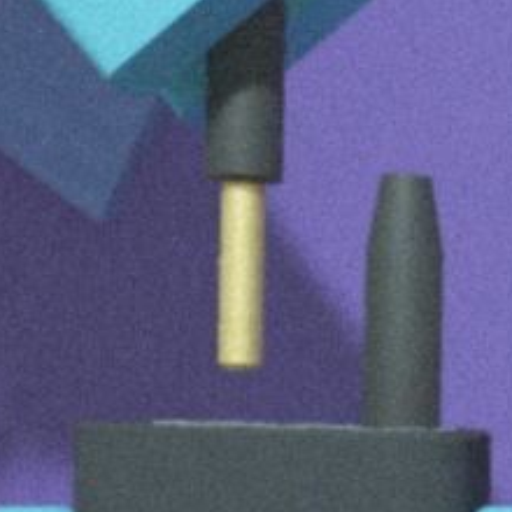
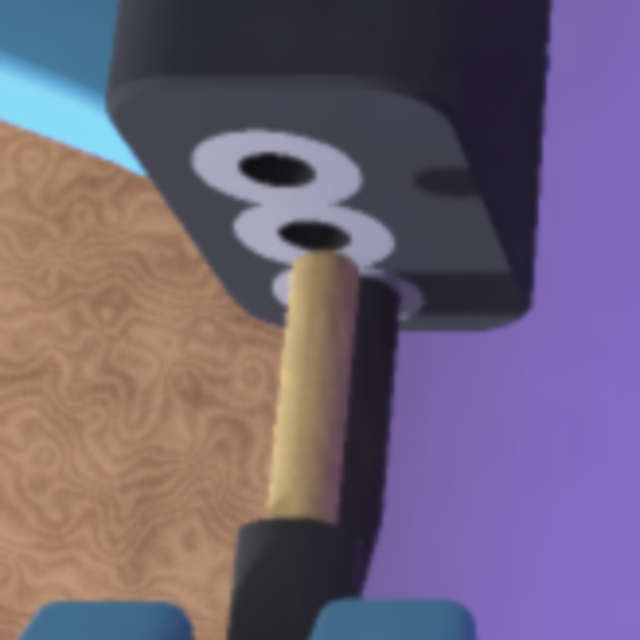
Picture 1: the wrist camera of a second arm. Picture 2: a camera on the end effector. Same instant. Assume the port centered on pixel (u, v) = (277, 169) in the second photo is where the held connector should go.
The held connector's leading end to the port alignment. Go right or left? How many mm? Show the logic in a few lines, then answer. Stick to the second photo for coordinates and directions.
Leading end at (327, 258), port at (277, 169)
Gap along the axis ≈ 5.1 mm
Pushed straight in, it lands at (334, 184)
Its miss has a component of 58.1 px right
Scale that way ≈ 16.88 px/mm
Offset = 58.1 / 16.88 = 3.4 mm
Answer: 3.4 mm left
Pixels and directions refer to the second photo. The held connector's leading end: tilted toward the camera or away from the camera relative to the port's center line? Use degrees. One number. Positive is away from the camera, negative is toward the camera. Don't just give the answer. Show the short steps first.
Leading end at (327, 258)
20 mm back along its center line: (297, 569)
If it were straight, that would be at (297, 569)
The difference has a component of 0.3 px away from the camera
At about 5.13 px/mm, that's 0.3 / 5.13 = 0.1 mm
Its back end leans asin(0.1 / 20) = 0° that way
Answer: 0
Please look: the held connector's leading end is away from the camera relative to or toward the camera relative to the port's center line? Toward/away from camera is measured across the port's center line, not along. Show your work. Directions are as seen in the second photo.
The second photo: leading end at (327, 258), port at (277, 169)
The first photo: leading end at (240, 370), port at (207, 423)
Let g be the gap along the axis, d the offset away from the second photo's camera, and s the offset to the right in the second photo
s ≈ 3.4 mm
In the second photo it looks 5.0 mm out along the axis: 0.89 g + 0.45 d - 0.01 s = 5.0
In the first photo it looks 2.9 mm across the axis (right is positive): 0.78 d + 0.62 s = 2.9
Solving: g = 5.1 mm, d = 1.0 mm
Answer: Away
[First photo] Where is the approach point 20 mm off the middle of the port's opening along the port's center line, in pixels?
(211, 207)
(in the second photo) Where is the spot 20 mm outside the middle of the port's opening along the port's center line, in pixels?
(245, 476)
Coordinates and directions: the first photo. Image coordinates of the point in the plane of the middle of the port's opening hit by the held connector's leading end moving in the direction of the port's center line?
(239, 423)
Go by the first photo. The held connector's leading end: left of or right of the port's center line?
Right
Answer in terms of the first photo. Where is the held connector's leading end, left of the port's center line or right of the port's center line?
Right
